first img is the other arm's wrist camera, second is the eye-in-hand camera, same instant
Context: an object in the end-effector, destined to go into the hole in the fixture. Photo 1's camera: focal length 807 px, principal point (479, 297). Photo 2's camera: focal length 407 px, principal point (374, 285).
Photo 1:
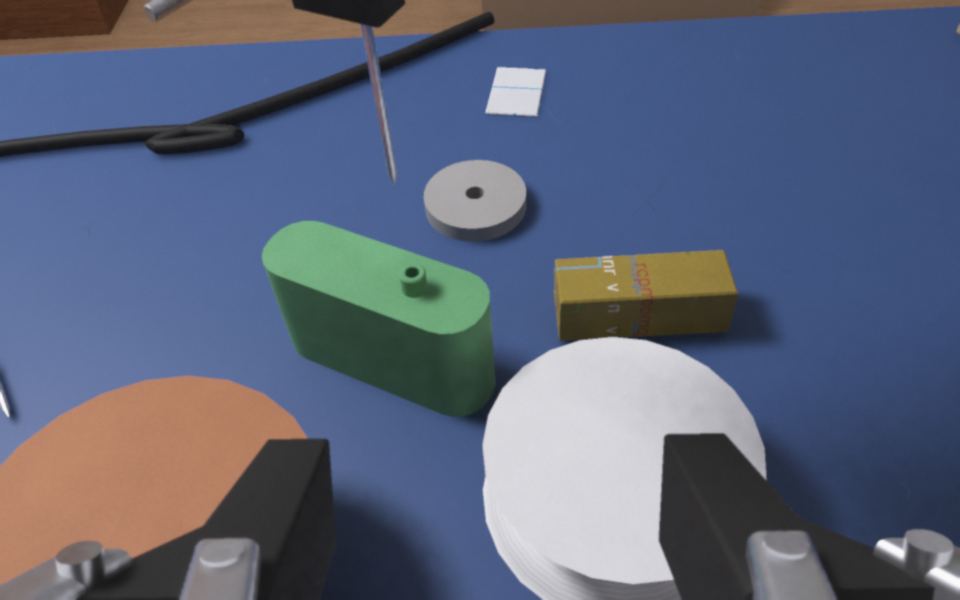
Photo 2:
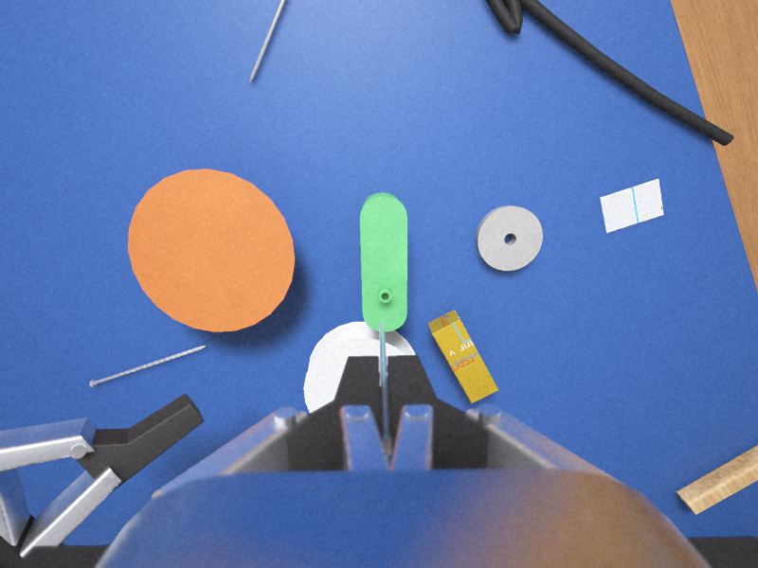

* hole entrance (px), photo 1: (412, 272)
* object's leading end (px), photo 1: (394, 184)
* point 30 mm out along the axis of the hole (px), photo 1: (397, 183)
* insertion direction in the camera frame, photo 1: [0.05, 0.66, 0.75]
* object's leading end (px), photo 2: (381, 321)
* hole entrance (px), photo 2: (385, 296)
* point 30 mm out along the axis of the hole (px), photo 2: (387, 318)
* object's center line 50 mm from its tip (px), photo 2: (384, 383)
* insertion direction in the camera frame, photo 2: [0.00, -0.27, 0.96]
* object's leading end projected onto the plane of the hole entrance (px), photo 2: (380, 298)
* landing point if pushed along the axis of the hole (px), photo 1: (410, 279)
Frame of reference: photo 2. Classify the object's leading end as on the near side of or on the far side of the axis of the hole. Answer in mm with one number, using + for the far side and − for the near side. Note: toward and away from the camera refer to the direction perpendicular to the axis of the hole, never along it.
+0.8
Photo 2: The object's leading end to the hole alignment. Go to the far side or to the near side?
near side
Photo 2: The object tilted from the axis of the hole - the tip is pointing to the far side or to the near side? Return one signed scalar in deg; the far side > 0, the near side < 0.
0
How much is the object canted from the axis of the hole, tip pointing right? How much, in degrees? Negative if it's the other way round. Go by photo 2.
0
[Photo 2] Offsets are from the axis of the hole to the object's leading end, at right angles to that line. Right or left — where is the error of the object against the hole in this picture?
Left
